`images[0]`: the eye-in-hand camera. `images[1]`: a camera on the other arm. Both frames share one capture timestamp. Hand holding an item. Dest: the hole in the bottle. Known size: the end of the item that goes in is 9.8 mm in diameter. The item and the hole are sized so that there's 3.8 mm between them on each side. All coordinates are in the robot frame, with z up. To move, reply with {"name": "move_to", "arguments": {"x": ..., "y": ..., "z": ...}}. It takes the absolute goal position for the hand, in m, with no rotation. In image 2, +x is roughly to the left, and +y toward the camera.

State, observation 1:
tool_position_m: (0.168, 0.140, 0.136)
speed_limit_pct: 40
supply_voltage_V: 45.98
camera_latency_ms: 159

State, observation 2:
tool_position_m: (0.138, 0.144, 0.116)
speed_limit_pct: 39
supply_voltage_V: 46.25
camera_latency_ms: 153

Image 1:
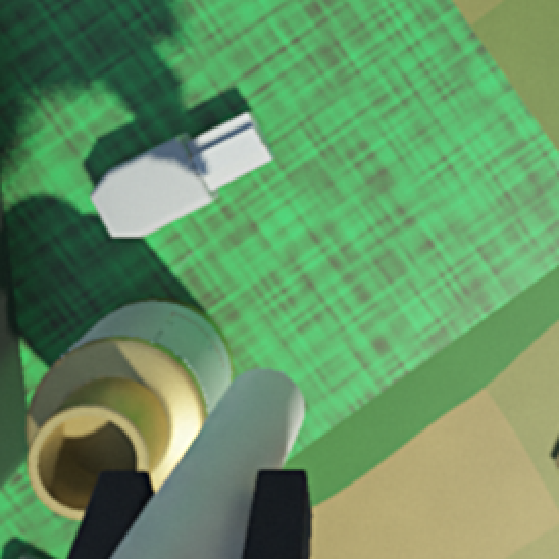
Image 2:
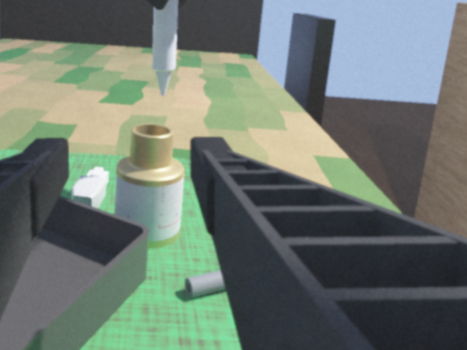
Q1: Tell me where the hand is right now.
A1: (0.138, 0.144, 0.116)
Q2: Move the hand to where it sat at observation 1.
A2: {"name": "move_to", "arguments": {"x": 0.168, "y": 0.140, "z": 0.136}}
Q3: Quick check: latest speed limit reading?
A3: 39%
